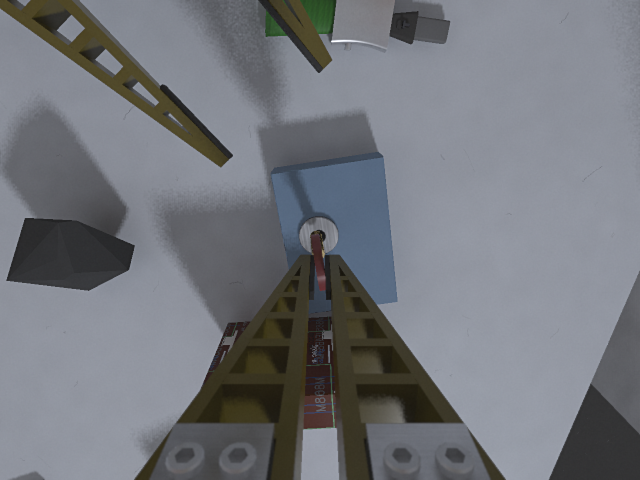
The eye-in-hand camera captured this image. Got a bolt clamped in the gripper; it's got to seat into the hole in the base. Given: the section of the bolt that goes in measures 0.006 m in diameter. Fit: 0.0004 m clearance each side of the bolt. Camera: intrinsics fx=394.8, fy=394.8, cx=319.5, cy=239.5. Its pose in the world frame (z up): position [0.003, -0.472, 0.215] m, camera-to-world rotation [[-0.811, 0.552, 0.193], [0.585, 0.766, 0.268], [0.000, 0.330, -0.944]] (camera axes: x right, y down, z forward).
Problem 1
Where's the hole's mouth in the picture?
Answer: (318, 236)

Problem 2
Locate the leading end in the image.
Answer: (315, 235)

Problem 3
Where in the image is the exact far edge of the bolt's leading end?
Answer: (315, 241)

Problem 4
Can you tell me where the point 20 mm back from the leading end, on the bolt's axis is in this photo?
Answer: (318, 252)

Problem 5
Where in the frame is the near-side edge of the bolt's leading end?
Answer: (315, 230)

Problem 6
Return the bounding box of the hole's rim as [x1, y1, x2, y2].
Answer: [312, 230, 325, 242]

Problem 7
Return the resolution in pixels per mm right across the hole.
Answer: 1.9

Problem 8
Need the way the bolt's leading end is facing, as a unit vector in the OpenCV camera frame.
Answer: [-0.06, -0.39, 0.92]

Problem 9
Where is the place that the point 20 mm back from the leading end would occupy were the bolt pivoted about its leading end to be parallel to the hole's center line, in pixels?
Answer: (315, 250)

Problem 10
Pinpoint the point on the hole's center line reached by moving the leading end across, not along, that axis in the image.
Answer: (318, 240)

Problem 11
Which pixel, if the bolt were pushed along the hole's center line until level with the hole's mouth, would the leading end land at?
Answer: (315, 232)

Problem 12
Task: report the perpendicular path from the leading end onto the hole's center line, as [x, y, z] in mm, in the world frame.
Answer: [0.1, 2.8, 0.0]

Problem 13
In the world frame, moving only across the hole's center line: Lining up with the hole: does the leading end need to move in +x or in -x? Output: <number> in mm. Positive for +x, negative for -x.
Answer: 0.1

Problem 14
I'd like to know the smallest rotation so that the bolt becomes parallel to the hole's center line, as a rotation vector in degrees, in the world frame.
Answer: [5, 1, 0]

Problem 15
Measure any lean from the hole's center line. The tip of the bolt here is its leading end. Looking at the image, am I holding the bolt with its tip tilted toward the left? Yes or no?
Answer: Yes

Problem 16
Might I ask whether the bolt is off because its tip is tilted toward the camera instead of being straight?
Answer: Yes

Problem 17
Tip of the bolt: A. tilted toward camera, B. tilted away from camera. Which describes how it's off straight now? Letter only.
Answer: A

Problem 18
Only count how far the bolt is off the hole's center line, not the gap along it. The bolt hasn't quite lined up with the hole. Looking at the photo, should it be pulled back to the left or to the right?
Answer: It should be pulled back to the right.

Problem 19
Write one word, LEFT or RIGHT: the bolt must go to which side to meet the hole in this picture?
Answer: RIGHT

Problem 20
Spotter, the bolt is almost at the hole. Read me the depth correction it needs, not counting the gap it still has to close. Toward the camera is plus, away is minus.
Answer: -2.3 mm

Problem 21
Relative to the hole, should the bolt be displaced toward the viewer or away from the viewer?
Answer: Away from the viewer
